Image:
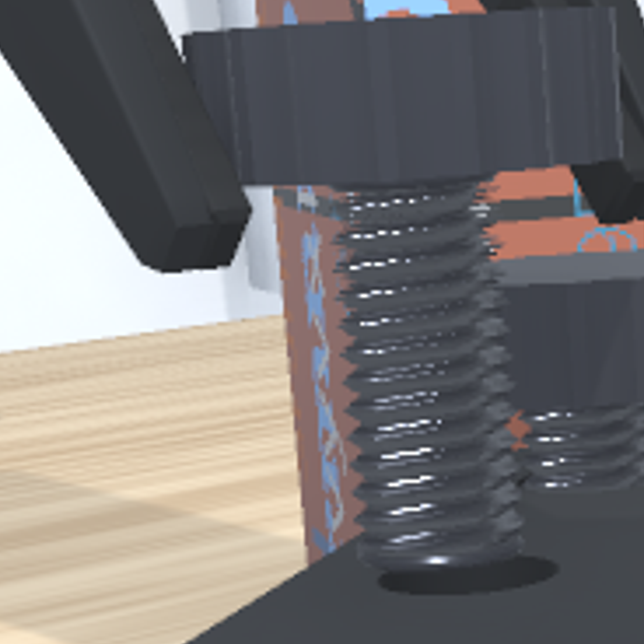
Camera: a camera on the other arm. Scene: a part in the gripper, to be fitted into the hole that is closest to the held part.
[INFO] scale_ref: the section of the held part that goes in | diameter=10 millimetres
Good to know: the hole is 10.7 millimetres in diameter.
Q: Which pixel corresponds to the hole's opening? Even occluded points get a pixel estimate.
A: (468, 574)
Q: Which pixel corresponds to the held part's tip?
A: (442, 555)
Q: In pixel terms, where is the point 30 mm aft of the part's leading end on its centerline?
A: (400, 25)
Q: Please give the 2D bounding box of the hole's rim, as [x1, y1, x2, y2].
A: [376, 554, 559, 595]
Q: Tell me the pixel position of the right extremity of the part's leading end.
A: (524, 549)
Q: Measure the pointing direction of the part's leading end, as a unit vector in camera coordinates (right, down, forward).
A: [0.06, 0.97, 0.23]
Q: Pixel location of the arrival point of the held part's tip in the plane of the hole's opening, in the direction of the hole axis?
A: (443, 574)
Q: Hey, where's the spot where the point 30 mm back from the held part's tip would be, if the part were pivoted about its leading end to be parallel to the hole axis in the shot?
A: (400, 25)
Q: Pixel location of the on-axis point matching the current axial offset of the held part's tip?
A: (467, 554)
